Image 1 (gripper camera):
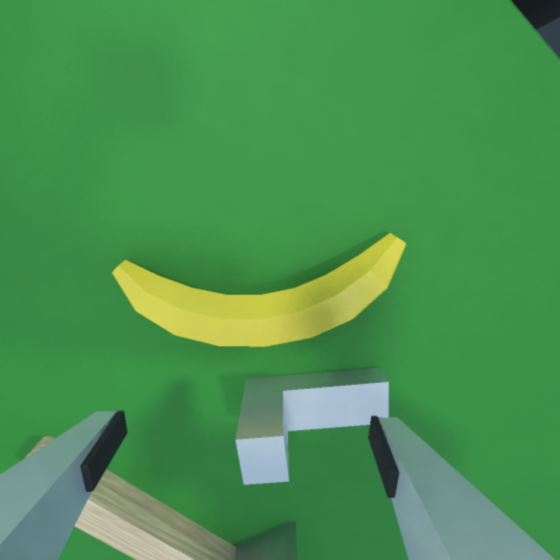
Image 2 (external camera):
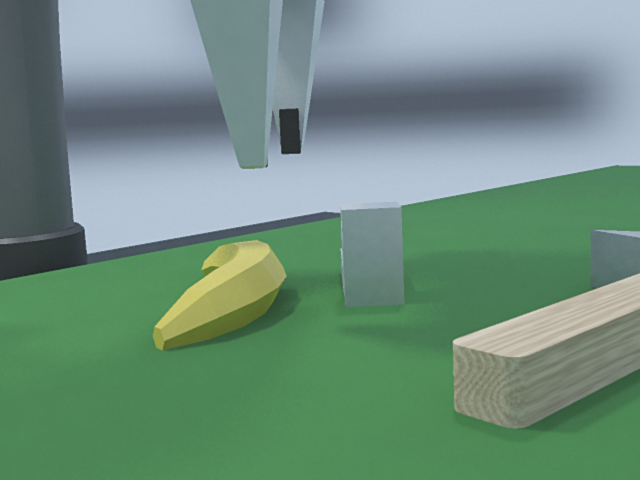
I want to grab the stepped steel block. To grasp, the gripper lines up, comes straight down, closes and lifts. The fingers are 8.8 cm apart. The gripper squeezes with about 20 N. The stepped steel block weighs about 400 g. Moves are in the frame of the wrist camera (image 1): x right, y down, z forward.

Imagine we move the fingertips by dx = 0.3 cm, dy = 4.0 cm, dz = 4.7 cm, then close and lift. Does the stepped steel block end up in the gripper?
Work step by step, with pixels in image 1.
Open fingertips: (176, 460) and (350, 464)
Their height above the table: 3.8 cm
Way in: clear.
The fingers overlap it by 0.8 cm from their tips.
Width at the pads: 2.2 cm
Once gripped, the pads press on it head-on.
Weight: about 400 g
Center of mass: (297, 413), 2.1 cm horizontally from the middle of where it's gripped
The pads can hold that.
Answer: Yes

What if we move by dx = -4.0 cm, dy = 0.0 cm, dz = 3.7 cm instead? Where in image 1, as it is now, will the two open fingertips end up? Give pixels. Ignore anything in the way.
(78, 387) and (263, 391)

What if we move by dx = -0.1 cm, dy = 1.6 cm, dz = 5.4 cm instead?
(172, 407) and (339, 411)
